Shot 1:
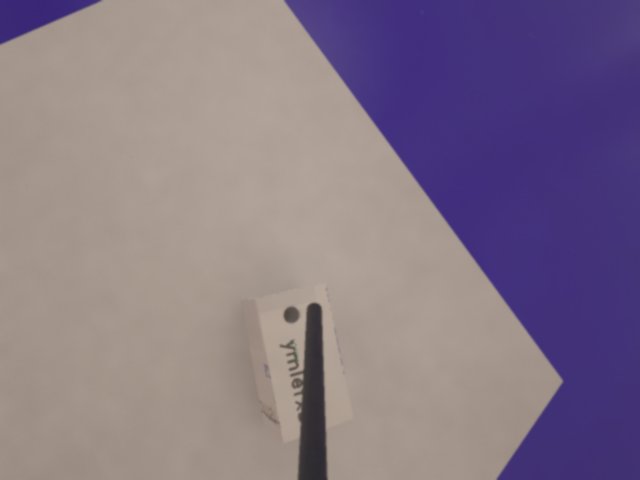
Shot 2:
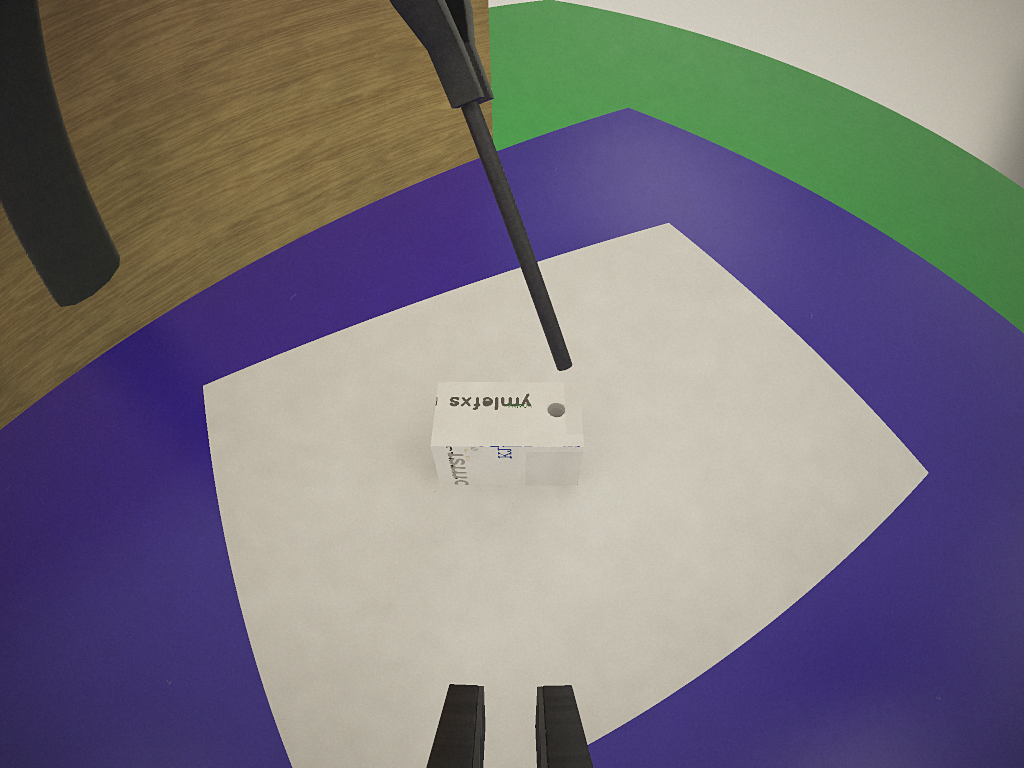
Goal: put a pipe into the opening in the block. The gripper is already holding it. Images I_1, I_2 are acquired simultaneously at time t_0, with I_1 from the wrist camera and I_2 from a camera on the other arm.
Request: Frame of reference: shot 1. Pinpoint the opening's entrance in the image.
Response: (292, 315)
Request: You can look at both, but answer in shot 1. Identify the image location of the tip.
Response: (314, 309)
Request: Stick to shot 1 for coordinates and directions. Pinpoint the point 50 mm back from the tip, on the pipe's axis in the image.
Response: (313, 384)
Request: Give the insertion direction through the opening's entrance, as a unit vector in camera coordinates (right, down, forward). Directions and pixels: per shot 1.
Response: [-0.36, 0.17, 0.92]
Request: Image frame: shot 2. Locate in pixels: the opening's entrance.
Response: (556, 409)
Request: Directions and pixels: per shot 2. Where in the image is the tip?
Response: (564, 366)
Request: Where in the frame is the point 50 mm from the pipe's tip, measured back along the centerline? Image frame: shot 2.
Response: (519, 239)
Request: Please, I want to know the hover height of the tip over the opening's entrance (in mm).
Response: 26.8 mm
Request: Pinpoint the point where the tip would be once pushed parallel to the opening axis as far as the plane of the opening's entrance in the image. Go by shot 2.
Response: (560, 410)
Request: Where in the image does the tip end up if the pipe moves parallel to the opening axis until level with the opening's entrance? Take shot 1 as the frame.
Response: (292, 310)
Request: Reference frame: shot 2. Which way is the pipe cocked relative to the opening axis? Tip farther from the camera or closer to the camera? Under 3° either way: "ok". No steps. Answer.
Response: Closer
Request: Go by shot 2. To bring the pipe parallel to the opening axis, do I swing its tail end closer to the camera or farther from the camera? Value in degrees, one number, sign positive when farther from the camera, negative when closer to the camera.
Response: -23
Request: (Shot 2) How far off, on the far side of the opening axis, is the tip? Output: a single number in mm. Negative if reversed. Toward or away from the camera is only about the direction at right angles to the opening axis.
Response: -0.4
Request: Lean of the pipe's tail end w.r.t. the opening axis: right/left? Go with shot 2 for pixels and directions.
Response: Left
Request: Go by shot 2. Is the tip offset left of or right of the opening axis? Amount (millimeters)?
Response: Right, 1.8 mm
